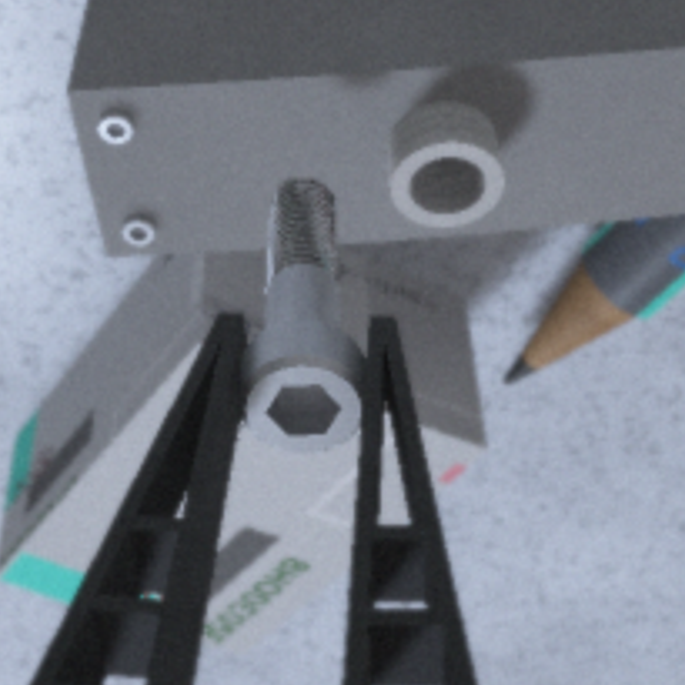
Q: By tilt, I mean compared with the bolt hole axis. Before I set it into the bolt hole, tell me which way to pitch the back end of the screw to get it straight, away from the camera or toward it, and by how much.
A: Away from the camera by 11°

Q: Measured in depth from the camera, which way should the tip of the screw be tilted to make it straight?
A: Toward the camera

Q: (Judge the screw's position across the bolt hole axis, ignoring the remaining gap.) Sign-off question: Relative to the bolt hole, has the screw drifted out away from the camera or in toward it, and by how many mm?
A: In toward the camera, 4 mm

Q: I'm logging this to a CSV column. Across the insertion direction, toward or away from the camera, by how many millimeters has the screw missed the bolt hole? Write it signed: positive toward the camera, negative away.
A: 4

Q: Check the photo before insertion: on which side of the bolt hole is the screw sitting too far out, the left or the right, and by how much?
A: The left, 17 mm
